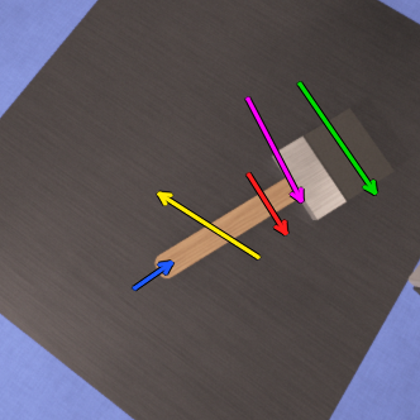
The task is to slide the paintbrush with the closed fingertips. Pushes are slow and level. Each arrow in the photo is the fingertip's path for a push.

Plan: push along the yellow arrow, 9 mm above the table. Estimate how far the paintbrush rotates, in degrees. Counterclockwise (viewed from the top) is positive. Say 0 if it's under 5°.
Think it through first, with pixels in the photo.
The push goes from [258, 257] to [159, 193].
In the photo, it goes mostly left.
The center of mass is at [294, 186].
The push's line passes below the center of mass.
Pushing left, below the center of mass, turns it clockwise.
Answer: -30
